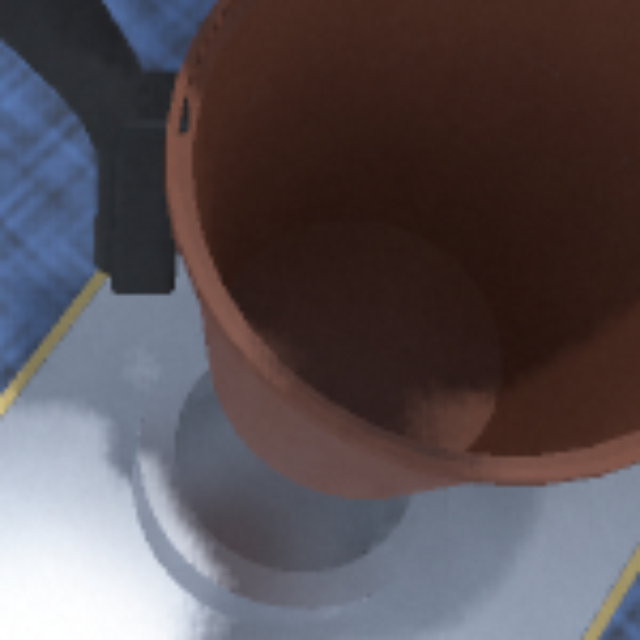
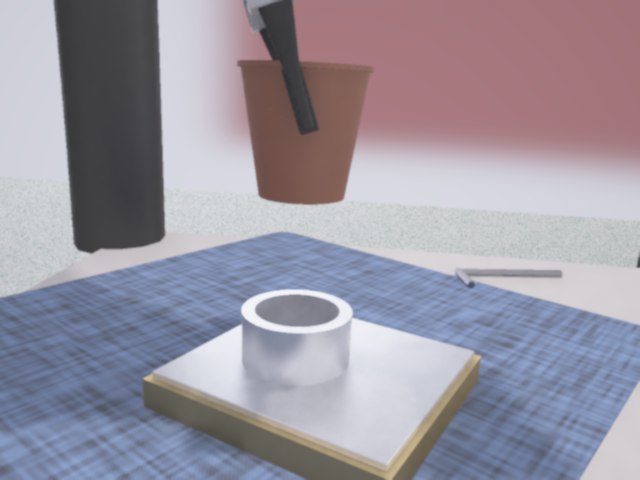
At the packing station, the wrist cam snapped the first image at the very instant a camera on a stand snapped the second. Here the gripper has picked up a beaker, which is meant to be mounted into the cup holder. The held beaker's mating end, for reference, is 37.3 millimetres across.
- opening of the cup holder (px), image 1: [295, 451]
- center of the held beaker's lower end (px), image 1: [357, 352]
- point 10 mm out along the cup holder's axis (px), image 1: [306, 436]
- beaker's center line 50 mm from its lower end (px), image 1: [474, 185]
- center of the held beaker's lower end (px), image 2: [301, 196]
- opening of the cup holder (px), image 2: [297, 309]
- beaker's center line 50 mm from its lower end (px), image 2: [305, 76]
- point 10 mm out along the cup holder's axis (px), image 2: [298, 289]
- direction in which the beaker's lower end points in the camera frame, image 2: [-0.04, 0.97, 0.25]
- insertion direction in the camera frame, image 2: [-0.05, 0.96, 0.26]
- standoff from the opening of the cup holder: 53 mm
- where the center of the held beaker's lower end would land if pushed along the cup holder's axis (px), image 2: [297, 310]
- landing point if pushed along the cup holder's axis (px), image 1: [290, 451]
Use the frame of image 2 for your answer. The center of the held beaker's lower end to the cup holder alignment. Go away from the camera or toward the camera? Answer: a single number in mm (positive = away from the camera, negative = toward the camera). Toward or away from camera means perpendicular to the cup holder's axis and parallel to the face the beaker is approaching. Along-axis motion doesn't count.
1
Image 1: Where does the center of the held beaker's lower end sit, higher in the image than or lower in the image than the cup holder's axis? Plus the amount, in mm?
0 mm
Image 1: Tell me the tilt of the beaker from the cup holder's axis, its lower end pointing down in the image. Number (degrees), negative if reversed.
0
